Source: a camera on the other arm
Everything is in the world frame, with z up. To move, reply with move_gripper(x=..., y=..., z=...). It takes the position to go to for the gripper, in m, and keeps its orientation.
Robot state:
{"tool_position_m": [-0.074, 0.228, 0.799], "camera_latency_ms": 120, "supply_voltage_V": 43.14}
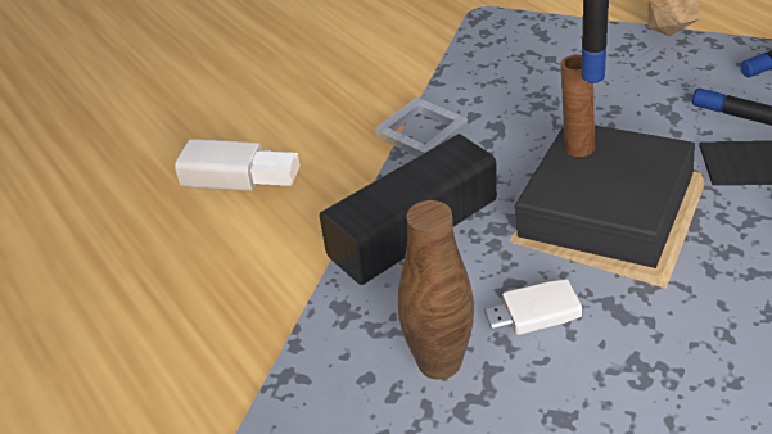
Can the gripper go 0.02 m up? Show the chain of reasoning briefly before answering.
Now at [-0.074, 0.228, 0.799]
Move by [0.000, 0.000, 0.020]
x: -0.074 + 0.000 = -0.074
y: 0.228 + 0.000 = 0.228
z: 0.799 + 0.020 = 0.819
=> move_gripper(x=-0.074, y=0.228, z=0.819)
